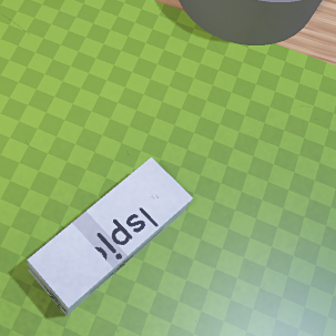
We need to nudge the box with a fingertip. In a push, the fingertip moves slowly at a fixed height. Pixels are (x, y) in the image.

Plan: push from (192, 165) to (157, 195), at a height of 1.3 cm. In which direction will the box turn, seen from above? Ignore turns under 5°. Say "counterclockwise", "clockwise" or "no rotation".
no rotation
